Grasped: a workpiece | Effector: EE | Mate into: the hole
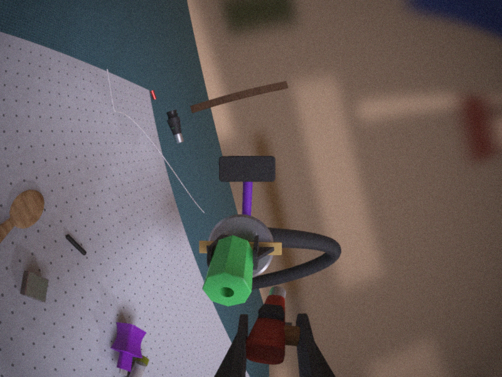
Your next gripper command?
Swing the workpiece's back end 11° right, pivoting on its tip. Move the workpiece 33 mm left and 20 mm farther from the camera. Then guide it straight in.
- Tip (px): (277, 291)
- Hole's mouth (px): (226, 292)
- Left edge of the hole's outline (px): (219, 291)
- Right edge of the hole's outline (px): (234, 292)
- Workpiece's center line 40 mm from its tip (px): (265, 346)
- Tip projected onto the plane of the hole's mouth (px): (276, 274)
